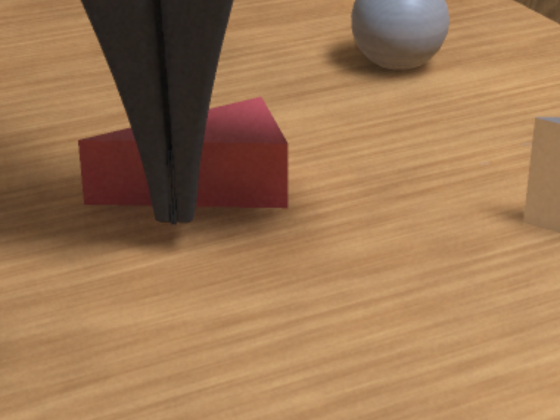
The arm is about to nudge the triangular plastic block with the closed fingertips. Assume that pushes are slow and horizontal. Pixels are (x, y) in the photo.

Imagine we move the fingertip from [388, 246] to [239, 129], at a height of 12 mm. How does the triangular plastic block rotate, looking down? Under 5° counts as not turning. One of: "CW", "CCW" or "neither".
CCW
